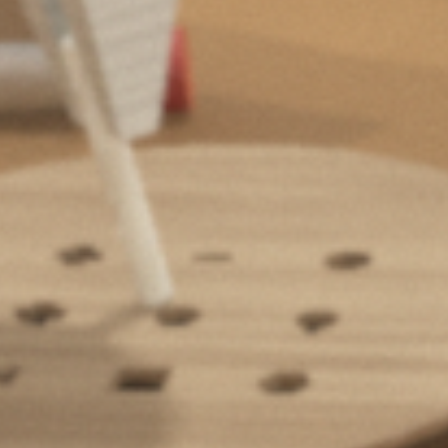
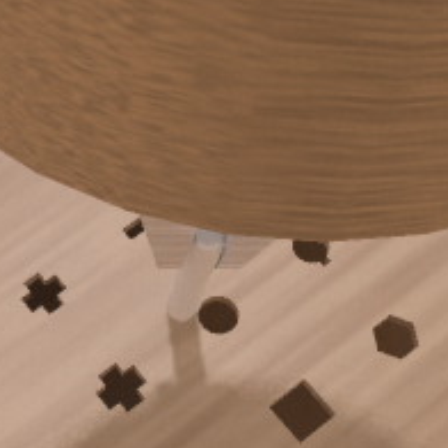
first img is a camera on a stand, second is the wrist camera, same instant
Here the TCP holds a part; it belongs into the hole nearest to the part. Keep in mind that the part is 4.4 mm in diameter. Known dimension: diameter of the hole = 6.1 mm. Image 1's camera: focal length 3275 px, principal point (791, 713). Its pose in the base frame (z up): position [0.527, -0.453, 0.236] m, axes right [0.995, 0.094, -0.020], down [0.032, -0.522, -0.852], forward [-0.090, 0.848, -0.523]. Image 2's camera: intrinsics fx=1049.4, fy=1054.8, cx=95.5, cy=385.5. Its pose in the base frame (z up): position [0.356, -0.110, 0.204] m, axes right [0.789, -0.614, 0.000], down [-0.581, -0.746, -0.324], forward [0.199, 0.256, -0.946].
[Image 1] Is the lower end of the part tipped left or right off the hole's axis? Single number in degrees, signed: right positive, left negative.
8
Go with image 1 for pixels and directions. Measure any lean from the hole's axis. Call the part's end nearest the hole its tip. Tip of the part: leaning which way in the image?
Right
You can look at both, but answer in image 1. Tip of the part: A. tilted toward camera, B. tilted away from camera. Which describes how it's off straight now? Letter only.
B
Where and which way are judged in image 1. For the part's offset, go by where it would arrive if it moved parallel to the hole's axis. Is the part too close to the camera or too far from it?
Too far
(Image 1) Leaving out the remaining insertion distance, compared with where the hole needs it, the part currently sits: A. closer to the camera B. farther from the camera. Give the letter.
B
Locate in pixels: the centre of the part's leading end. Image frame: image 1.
(157, 299)
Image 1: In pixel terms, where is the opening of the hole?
(177, 316)
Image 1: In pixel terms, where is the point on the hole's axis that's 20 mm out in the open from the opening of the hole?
(158, 171)
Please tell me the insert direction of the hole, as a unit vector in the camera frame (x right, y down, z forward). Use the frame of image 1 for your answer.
[0.02, 0.85, 0.52]
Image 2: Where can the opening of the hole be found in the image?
(218, 315)
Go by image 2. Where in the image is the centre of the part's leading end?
(181, 307)
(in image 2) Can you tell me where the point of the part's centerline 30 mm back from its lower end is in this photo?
(201, 251)
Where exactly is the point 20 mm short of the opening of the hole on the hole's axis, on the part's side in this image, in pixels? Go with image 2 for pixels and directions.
(235, 255)
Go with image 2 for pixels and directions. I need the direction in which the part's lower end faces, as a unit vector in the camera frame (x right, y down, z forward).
[0.00, 0.15, 0.99]
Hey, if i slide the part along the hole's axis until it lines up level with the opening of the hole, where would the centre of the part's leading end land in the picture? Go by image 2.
(180, 308)
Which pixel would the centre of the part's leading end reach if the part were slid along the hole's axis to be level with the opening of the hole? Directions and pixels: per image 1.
(157, 302)
